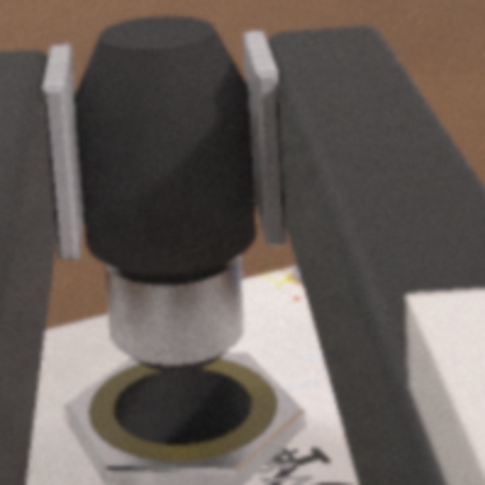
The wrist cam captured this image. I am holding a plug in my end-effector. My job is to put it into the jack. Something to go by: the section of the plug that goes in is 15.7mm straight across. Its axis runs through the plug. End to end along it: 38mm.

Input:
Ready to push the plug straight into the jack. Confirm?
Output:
Yes. It's lined up and straight, so push it straight in.
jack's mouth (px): [182, 405]
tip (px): [178, 346]
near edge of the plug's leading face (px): [180, 371]
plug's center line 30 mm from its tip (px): [161, 101]
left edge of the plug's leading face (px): [131, 349]
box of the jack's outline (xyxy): [113, 368, 252, 446]
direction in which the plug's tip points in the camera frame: [0.07, 0.98, 0.20]
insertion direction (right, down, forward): [0.08, 0.98, 0.20]
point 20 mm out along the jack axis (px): [170, 246]
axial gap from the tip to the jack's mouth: 7.4 mm
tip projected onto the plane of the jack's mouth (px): [182, 404]
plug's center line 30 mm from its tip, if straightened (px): [160, 101]
